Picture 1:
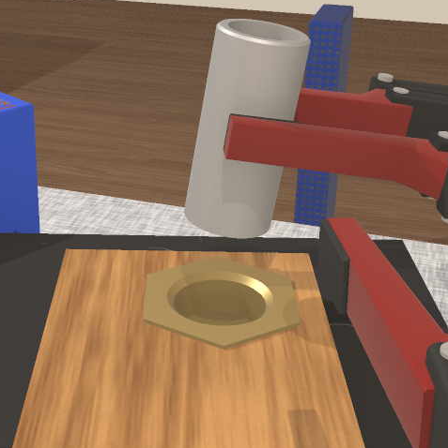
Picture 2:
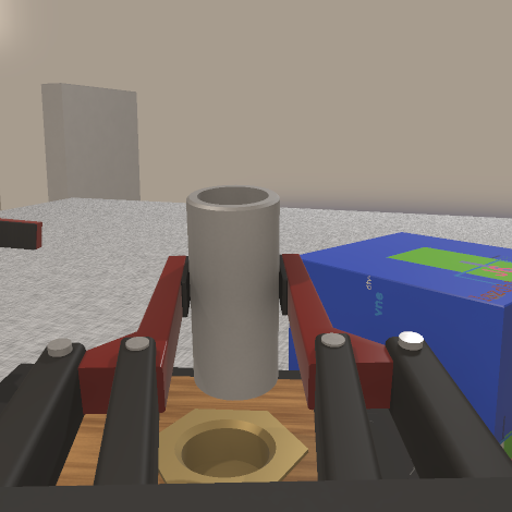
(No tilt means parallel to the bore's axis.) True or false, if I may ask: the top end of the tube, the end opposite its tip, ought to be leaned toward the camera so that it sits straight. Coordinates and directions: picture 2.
False
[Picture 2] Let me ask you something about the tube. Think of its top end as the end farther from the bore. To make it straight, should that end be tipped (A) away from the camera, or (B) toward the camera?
A
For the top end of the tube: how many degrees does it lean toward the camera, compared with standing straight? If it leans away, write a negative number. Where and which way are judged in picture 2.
+7.9°
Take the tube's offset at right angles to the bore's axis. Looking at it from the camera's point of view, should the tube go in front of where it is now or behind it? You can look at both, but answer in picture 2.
behind
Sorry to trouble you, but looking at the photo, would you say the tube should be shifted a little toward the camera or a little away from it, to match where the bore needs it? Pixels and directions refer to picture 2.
away
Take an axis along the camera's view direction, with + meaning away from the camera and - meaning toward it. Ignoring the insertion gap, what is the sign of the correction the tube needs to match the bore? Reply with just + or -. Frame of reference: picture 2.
+
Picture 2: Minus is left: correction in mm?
-3 mm
